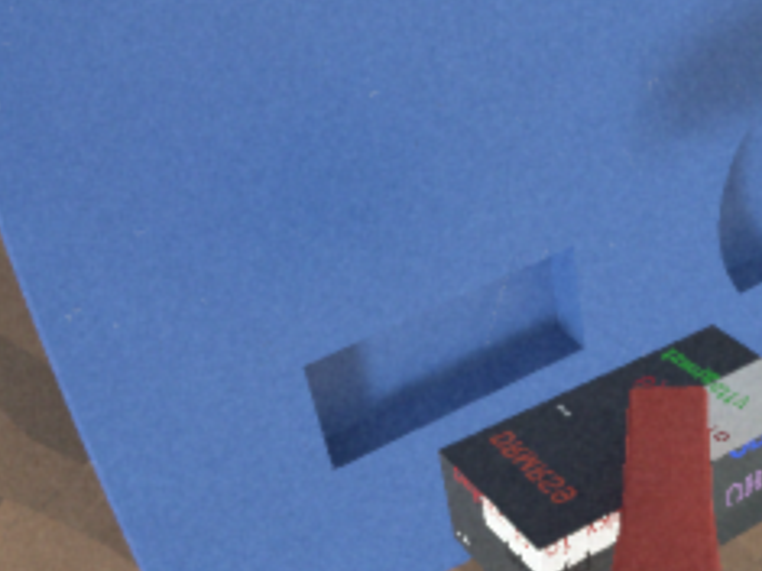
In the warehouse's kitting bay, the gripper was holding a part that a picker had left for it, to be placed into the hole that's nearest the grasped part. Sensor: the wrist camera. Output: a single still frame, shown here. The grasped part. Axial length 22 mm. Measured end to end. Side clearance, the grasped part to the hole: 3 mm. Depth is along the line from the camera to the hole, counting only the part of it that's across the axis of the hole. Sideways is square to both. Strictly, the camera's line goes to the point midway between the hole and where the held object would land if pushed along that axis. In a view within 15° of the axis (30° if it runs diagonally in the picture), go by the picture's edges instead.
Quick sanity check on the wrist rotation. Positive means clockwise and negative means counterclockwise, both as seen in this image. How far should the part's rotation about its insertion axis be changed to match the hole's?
-2°
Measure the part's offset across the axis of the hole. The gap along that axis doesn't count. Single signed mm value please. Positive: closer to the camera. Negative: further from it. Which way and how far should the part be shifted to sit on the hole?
-9.3
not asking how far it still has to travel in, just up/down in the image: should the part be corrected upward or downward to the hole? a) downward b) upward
a
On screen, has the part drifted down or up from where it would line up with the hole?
Up
